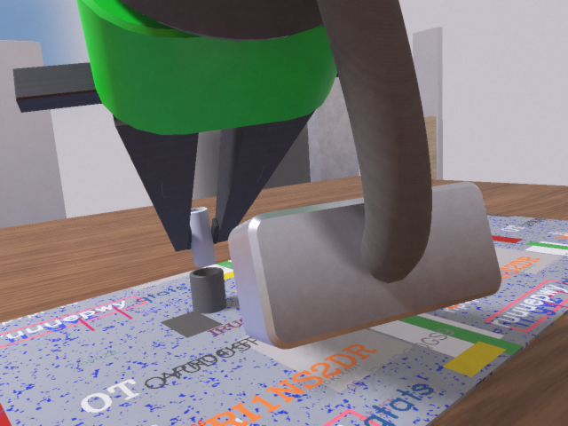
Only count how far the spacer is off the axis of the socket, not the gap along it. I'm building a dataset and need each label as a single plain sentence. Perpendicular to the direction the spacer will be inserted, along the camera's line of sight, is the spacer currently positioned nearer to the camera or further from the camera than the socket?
It is positioned nearer to the camera.
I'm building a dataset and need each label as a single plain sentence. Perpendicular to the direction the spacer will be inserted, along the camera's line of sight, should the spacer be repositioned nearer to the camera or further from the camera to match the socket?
It should be repositioned further from the camera.
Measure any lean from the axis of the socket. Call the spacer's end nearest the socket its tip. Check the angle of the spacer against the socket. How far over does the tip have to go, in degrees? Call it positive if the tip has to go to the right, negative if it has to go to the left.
-4°
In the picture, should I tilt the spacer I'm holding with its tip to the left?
Yes
